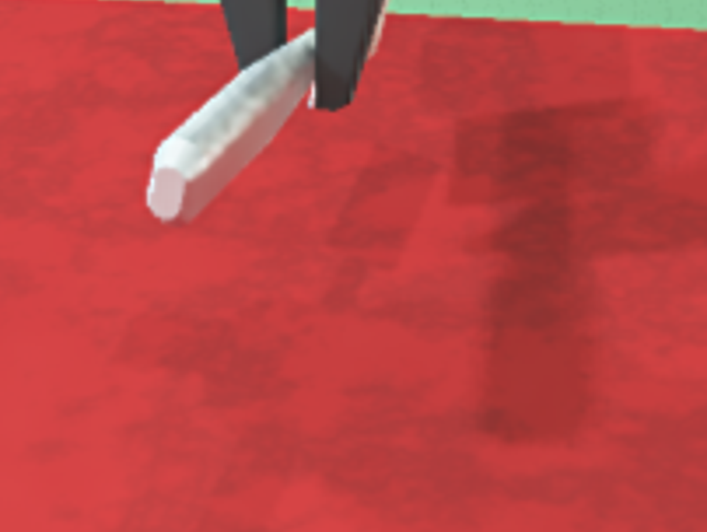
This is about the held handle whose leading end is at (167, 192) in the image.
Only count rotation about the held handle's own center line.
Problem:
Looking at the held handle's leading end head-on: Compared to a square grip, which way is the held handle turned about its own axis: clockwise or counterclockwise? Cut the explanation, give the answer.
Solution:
Clockwise
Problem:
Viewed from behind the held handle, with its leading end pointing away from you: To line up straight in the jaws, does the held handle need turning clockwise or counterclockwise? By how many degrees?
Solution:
14.6 deg clockwise
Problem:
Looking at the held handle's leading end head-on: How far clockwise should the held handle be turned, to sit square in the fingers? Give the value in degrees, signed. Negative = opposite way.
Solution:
-14.6
